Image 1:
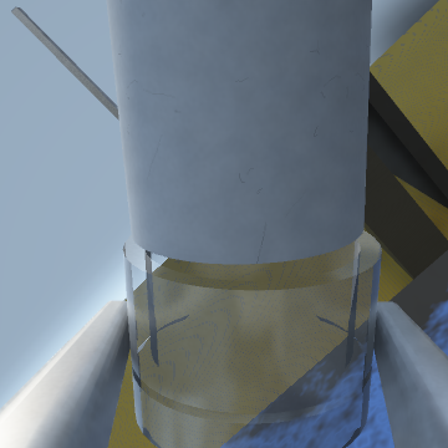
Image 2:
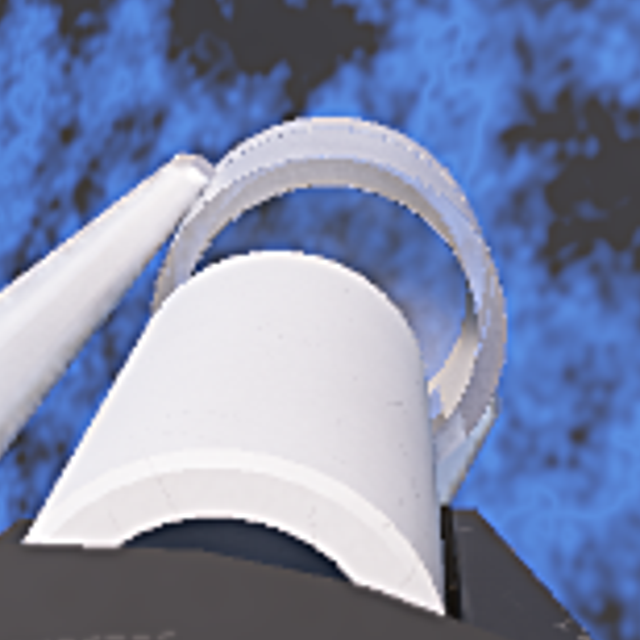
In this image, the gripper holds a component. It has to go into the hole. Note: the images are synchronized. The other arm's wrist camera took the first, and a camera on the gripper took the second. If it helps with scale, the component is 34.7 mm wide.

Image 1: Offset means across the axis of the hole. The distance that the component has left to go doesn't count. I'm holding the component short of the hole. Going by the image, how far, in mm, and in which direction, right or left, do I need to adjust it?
1 mm, right
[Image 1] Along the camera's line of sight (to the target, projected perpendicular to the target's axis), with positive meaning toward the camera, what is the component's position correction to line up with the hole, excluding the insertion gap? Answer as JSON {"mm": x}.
{"mm": -8}
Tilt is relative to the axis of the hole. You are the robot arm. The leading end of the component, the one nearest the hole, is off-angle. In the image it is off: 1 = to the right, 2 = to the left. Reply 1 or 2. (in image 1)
1
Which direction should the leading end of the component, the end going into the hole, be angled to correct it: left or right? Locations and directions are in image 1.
left
